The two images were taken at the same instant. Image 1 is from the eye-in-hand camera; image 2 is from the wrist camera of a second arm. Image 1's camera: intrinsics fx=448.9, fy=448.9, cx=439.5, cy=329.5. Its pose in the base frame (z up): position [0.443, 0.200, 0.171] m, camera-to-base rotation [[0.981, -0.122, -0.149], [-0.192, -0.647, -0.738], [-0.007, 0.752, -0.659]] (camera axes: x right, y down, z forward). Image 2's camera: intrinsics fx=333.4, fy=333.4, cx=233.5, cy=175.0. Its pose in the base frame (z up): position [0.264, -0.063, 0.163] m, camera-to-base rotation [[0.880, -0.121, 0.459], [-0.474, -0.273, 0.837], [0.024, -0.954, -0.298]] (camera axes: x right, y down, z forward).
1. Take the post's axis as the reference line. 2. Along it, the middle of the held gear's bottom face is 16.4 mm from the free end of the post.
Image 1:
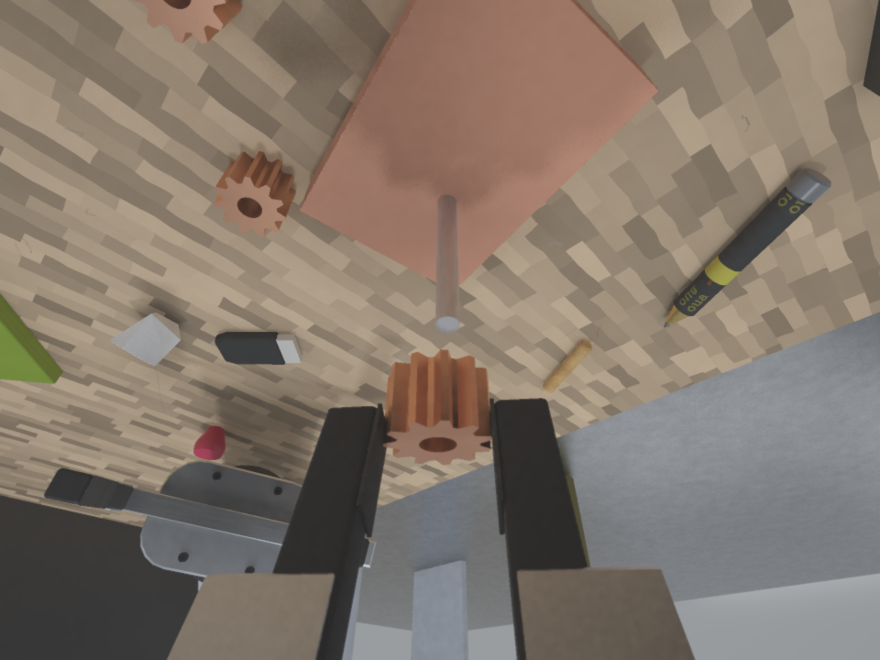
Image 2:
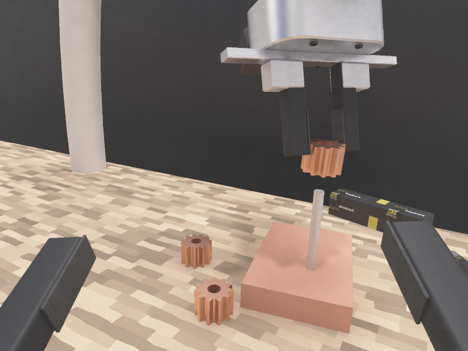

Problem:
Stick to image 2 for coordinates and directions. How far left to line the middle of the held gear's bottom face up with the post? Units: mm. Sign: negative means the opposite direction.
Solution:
-0.4
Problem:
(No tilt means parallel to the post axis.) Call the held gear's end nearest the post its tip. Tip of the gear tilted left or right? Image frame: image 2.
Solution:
Left
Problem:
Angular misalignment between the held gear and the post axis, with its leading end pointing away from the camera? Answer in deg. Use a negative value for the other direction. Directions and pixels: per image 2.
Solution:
3
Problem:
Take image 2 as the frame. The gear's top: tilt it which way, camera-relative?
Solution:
Away from the camera.
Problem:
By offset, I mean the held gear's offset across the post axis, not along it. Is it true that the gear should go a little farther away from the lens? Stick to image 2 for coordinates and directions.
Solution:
Yes
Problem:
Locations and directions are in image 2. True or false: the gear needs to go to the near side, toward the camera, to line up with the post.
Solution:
False
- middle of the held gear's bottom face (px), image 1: (438, 377)
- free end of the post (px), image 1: (447, 325)
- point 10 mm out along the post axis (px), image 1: (447, 352)
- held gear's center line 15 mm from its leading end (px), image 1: (438, 428)
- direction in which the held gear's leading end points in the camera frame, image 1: [0.00, -0.80, 0.61]
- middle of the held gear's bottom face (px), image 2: (320, 170)
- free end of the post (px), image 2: (319, 191)
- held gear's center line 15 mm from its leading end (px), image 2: (324, 149)
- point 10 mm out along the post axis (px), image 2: (320, 177)
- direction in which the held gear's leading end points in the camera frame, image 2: [-0.05, 0.93, 0.36]
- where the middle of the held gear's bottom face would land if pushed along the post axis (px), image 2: (318, 192)
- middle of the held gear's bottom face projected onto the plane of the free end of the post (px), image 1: (438, 332)
